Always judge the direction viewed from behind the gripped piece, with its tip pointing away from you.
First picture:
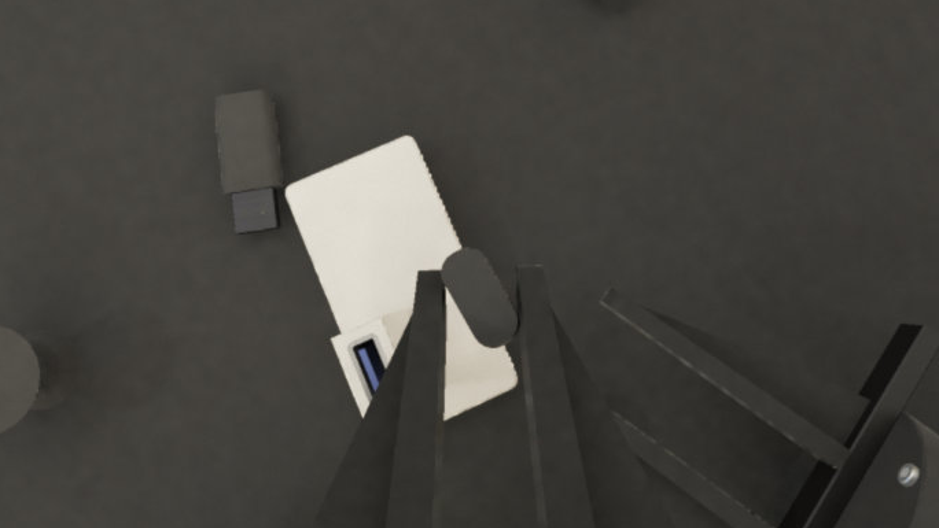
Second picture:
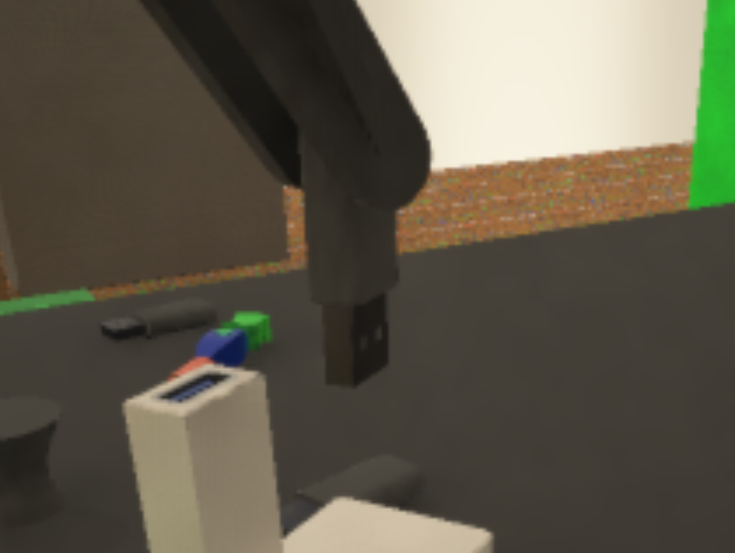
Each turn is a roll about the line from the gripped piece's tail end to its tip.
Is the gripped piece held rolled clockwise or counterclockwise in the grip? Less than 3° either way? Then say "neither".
Counterclockwise

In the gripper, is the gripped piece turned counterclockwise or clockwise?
Counterclockwise
